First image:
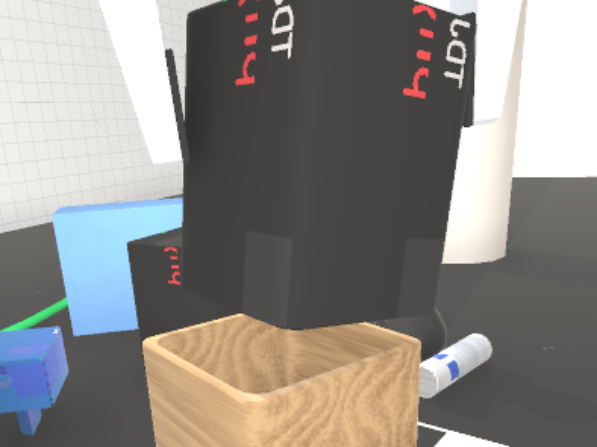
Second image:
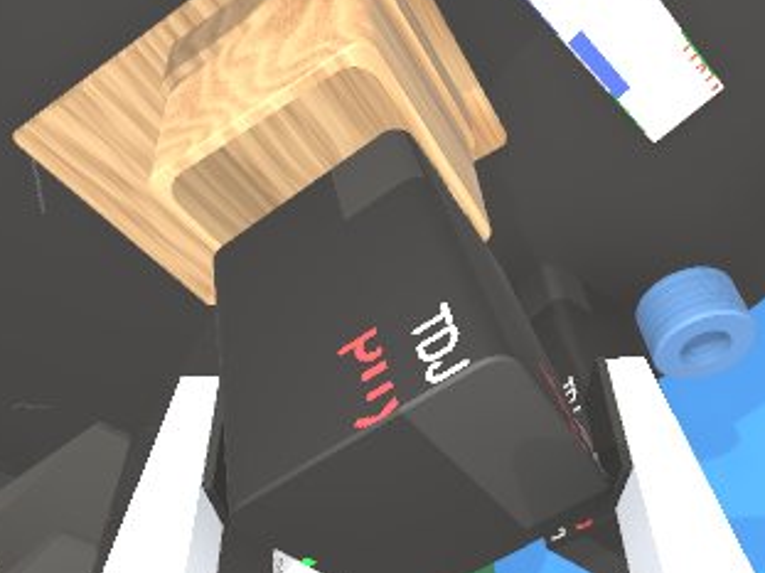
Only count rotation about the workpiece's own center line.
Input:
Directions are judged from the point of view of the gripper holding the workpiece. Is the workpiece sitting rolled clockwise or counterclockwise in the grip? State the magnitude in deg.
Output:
counterclockwise, 29.4°
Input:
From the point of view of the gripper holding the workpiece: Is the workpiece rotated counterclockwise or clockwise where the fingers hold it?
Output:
counterclockwise
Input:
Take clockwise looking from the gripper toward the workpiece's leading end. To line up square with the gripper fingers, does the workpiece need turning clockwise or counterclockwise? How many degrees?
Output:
clockwise, 29.4°
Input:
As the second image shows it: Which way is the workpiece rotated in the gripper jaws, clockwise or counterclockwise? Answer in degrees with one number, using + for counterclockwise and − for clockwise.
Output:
+29.4
